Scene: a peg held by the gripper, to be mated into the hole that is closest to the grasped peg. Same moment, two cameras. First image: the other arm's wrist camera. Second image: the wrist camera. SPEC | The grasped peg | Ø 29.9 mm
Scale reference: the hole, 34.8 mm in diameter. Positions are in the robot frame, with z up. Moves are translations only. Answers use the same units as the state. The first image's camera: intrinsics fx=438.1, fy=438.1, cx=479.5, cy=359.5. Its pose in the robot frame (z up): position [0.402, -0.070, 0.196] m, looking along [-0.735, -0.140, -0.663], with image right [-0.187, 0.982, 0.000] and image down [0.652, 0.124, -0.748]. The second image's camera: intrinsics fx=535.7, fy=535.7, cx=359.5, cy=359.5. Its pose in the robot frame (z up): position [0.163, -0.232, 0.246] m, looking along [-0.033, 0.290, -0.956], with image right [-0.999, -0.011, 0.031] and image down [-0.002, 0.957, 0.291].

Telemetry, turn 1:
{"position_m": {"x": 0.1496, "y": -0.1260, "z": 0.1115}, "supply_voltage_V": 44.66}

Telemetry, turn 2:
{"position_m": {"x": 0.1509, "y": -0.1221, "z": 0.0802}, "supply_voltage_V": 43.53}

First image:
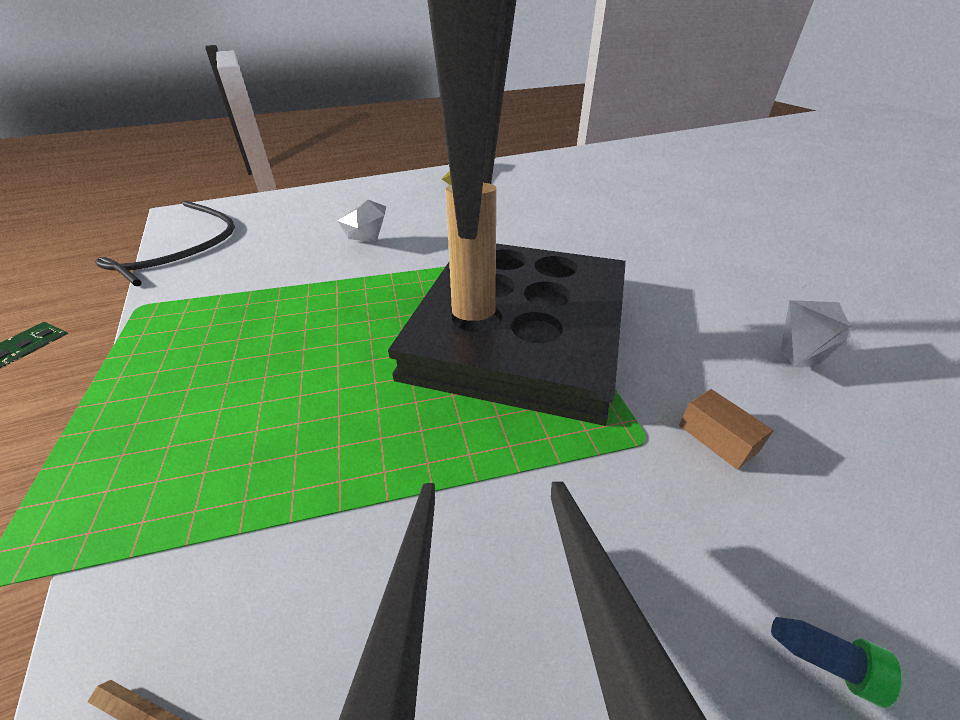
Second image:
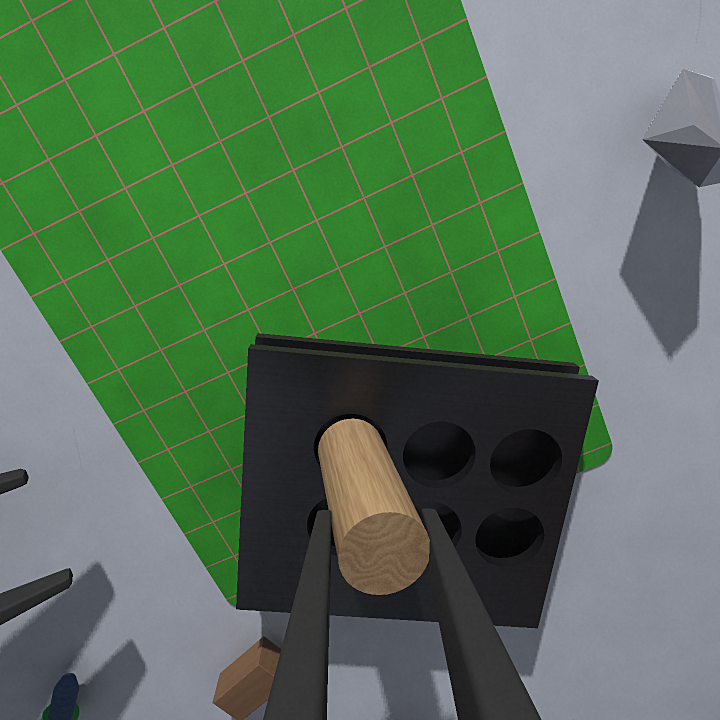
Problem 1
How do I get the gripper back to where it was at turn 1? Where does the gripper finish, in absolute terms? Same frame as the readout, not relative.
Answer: {"x": 0.1496, "y": -0.1260, "z": 0.1115}

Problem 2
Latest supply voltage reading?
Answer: 43.53 V
